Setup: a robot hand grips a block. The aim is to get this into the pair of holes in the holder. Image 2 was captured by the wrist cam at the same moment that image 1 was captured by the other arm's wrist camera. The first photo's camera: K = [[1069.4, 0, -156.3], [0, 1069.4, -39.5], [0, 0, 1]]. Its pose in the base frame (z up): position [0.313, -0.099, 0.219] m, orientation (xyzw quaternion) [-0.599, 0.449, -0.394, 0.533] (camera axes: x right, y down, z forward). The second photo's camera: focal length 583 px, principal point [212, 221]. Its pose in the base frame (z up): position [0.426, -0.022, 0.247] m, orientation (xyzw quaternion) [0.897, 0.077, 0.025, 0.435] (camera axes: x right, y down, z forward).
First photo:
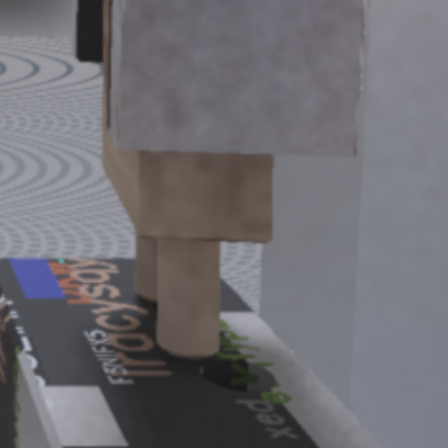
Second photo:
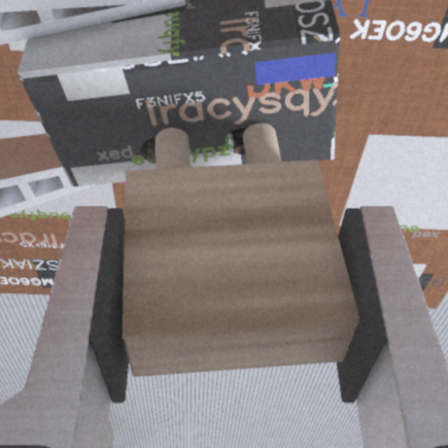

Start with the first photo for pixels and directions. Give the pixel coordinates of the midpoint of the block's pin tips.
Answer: [173, 321]

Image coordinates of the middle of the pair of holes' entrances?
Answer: [210, 340]

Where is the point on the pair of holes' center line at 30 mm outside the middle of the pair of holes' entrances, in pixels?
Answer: [217, 78]

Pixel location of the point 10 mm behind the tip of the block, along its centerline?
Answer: [174, 236]

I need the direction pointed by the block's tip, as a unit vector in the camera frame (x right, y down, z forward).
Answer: [-0.01, 1.00, 0.02]

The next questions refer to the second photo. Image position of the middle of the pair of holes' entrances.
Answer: [200, 146]

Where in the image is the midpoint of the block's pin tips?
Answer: [215, 135]

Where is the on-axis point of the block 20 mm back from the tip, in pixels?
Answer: [224, 213]

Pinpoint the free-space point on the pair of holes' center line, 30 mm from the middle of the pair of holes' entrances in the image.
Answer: [202, 269]

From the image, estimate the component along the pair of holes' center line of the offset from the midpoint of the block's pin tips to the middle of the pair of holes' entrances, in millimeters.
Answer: 0.8

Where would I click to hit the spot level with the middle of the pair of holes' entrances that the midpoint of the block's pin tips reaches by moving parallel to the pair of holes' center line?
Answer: [215, 133]

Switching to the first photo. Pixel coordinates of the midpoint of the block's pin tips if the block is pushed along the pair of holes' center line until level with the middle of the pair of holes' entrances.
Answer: [173, 327]

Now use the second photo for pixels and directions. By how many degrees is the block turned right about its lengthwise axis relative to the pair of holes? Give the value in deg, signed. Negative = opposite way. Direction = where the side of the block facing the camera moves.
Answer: 7

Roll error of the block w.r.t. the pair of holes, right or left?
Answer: right

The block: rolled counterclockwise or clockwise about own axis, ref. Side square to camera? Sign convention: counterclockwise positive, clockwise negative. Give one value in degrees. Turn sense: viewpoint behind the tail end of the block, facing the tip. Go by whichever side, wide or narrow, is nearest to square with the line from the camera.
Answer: -5

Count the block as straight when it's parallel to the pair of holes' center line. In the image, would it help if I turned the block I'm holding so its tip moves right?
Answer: Yes

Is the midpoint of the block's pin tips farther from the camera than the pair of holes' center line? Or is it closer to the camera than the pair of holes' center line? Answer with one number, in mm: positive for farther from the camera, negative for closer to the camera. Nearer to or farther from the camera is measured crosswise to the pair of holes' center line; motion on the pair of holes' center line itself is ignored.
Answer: -3.5

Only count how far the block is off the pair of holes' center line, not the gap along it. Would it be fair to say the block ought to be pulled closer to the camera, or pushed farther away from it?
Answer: pushed
